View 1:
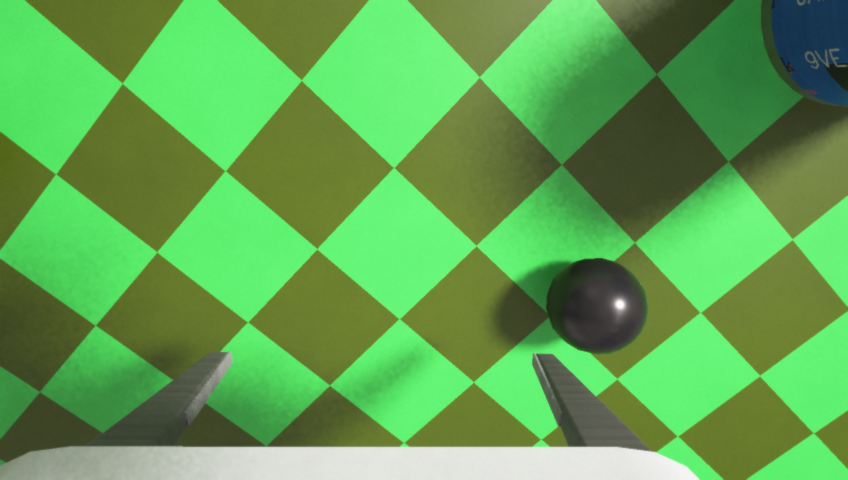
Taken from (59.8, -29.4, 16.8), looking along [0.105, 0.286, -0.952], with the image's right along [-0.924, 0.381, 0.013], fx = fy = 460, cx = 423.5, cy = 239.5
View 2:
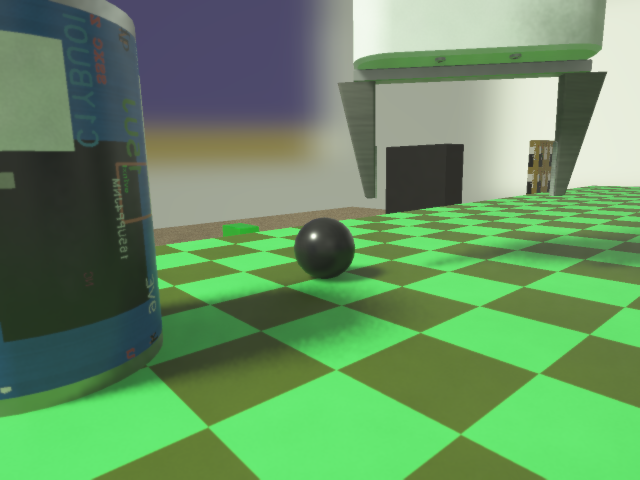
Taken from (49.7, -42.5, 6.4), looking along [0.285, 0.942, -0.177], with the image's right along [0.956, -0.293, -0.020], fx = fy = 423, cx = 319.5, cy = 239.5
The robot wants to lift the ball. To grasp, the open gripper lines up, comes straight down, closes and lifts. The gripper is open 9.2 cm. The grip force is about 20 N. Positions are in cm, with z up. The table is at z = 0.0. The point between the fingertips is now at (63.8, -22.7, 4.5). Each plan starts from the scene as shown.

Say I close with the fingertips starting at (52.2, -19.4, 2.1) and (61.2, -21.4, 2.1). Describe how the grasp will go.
It's held firmly, and lifts cleanly.

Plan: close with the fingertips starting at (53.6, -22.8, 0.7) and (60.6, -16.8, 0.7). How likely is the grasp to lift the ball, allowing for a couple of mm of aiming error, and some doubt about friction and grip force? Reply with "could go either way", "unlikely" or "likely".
likely

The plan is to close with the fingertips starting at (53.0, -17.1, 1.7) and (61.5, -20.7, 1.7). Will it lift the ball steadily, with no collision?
No

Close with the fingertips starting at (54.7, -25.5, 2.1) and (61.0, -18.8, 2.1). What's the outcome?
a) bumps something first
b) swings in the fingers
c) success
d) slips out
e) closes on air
e

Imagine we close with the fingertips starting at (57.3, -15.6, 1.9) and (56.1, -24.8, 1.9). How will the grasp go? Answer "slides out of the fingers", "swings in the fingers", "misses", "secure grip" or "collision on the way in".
secure grip
